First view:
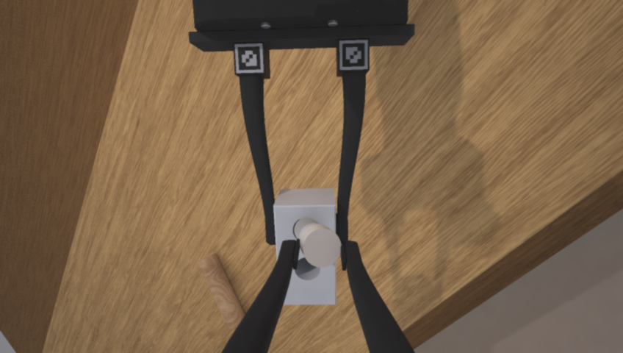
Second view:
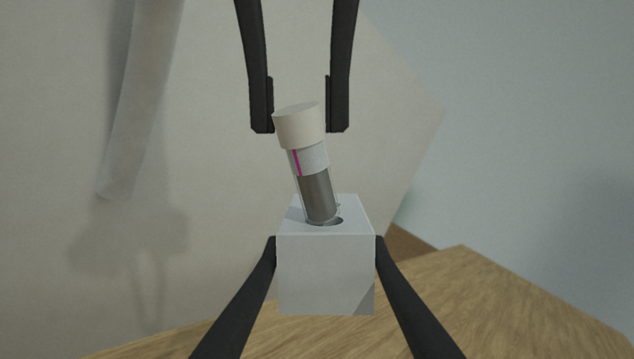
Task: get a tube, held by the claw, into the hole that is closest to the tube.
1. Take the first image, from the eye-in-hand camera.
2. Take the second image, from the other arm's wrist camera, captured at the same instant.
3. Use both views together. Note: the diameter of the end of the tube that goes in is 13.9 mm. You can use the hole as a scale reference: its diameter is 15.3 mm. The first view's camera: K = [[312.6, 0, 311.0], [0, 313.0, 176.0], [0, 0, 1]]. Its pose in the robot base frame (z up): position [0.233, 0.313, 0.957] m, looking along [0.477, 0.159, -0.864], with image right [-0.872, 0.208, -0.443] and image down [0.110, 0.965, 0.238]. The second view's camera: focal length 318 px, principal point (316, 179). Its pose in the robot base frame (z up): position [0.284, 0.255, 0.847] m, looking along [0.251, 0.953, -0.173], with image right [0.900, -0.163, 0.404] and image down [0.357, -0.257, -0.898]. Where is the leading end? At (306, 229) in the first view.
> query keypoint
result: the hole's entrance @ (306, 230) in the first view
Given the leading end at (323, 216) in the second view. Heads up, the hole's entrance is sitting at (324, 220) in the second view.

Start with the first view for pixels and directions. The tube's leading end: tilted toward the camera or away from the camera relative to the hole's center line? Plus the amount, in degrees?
Away, 15 degrees
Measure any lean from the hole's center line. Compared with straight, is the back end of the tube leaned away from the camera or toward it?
Toward the camera
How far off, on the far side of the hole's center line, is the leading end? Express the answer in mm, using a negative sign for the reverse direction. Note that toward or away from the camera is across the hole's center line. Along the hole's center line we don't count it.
-1.6
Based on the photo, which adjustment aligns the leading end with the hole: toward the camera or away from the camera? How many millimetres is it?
Away, 1.6 mm
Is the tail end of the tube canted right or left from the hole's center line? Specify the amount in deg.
Right, 10 degrees
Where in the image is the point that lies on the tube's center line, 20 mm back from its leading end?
(312, 236)
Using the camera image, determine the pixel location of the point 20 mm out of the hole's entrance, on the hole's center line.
(304, 247)
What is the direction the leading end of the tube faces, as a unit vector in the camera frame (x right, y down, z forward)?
[-0.18, -0.02, 0.98]
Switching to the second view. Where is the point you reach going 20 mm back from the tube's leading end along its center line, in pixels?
(311, 169)
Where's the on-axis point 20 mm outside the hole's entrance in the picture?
(323, 170)
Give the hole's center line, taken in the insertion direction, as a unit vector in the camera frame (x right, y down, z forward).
[0.01, 0.99, 0.17]
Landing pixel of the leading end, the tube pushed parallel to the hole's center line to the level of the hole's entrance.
(323, 221)
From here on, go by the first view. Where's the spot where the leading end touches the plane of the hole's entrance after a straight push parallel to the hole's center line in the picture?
(306, 227)
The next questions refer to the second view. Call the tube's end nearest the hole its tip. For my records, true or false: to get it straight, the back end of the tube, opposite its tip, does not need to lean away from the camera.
False
